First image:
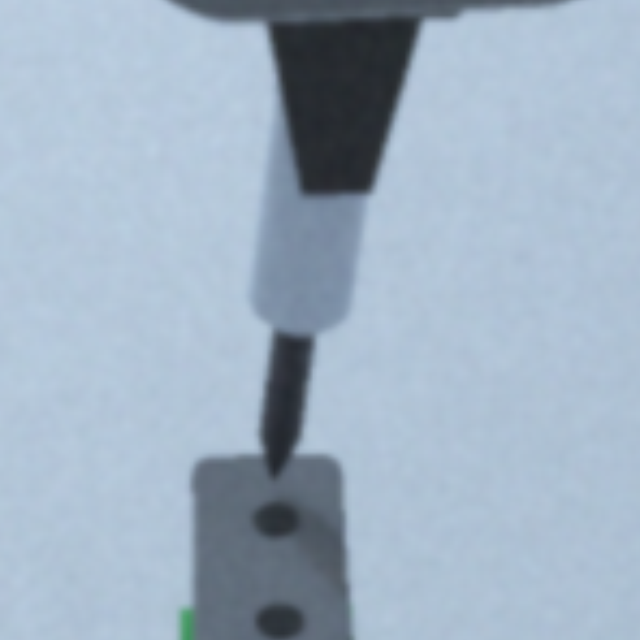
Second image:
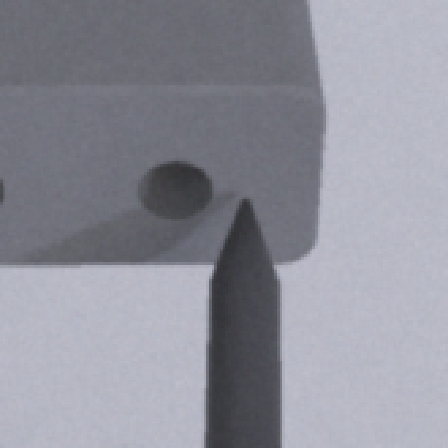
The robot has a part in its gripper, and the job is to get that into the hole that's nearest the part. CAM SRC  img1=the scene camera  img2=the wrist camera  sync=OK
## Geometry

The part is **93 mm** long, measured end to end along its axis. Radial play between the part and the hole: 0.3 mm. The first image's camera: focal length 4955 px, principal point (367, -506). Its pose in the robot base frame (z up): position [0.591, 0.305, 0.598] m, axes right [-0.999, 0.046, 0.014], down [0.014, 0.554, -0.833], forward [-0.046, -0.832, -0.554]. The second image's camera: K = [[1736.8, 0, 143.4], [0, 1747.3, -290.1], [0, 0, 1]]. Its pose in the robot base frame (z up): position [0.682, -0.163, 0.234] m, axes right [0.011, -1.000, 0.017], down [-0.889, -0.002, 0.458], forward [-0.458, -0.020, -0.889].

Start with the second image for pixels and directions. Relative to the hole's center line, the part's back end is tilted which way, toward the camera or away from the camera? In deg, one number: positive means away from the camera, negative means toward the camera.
+5

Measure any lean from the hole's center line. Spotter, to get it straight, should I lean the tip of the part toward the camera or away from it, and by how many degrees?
Away from the camera, 5°

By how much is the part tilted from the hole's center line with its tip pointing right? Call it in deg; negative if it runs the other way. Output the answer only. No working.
+5

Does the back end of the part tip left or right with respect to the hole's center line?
left
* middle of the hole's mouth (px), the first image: (276, 520)
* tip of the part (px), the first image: (273, 479)
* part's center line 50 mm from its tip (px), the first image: (311, 218)
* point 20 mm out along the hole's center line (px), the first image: (276, 410)
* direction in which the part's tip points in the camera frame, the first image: [-0.11, 0.79, 0.61]
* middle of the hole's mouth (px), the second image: (175, 190)
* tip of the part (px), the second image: (245, 201)
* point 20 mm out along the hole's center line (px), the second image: (184, 373)
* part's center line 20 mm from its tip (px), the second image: (243, 403)
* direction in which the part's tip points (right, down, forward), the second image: [0.06, -0.54, 0.84]
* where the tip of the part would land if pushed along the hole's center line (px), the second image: (244, 188)
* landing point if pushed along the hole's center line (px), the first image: (273, 487)

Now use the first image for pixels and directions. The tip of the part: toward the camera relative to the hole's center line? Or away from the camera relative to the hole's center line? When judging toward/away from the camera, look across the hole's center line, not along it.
away

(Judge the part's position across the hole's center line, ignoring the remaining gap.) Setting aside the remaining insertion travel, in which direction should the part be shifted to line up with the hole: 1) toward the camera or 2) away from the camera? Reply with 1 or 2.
1
